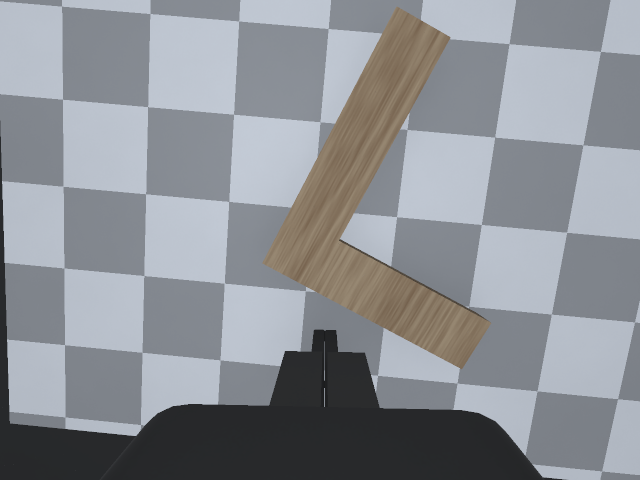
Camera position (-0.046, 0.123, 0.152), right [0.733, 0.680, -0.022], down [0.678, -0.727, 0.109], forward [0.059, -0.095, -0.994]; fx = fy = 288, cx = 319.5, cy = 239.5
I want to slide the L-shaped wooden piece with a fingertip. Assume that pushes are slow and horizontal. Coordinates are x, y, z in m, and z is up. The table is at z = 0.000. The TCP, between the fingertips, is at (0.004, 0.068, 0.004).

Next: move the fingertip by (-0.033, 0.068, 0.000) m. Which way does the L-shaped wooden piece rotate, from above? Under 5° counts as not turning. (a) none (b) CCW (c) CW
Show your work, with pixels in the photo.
The push goes from (324, 346) to (368, 212).
In the photo, it goes mostly up.
The center of mass is at (370, 216).
The push's line passes through the center of mass.
Pushing up, through the center of mass, slides it with almost no turn.
Answer: a

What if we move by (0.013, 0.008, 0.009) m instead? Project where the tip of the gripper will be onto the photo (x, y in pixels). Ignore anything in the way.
(354, 360)

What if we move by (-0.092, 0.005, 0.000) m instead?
(202, 223)
